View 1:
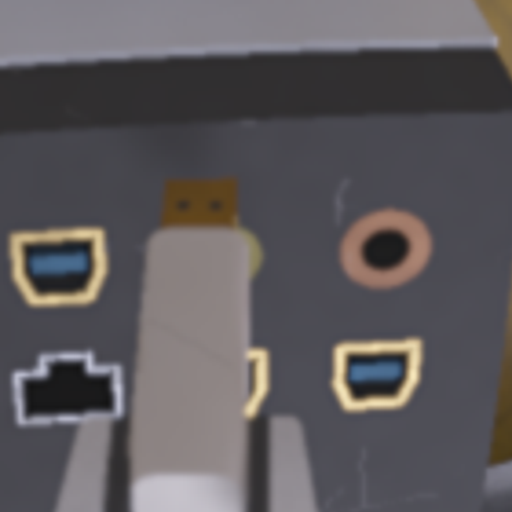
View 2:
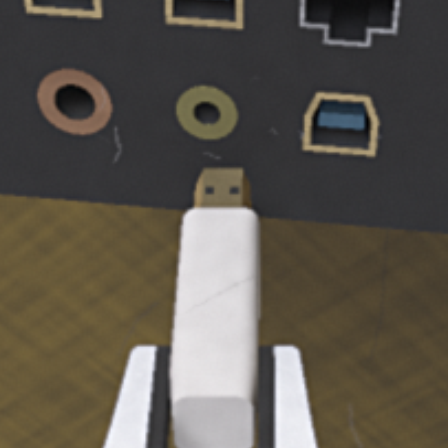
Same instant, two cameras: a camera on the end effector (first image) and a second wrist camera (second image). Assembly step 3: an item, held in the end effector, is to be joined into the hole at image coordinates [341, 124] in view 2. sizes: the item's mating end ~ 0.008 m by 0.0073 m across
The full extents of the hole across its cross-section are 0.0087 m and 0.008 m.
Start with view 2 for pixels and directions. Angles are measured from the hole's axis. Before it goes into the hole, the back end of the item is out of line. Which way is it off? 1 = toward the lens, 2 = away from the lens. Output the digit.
1

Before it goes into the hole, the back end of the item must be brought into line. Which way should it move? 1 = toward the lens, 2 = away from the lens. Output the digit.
2

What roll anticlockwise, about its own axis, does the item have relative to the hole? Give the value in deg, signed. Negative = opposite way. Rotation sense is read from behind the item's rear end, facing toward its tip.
1

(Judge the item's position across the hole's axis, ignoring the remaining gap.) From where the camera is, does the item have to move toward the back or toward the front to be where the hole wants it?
front

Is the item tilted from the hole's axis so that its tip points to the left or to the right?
left

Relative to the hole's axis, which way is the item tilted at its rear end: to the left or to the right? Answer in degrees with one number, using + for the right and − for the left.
6
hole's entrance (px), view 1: [59, 267]
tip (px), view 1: [201, 204]
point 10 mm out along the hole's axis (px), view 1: [61, 315]
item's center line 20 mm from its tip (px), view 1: [196, 313]
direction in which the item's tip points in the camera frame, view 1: [0.00, -0.69, 0.73]
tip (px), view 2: [223, 189]
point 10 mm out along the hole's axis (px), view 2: [335, 165]
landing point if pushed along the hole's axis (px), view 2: [227, 171]
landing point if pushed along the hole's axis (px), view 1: [198, 185]
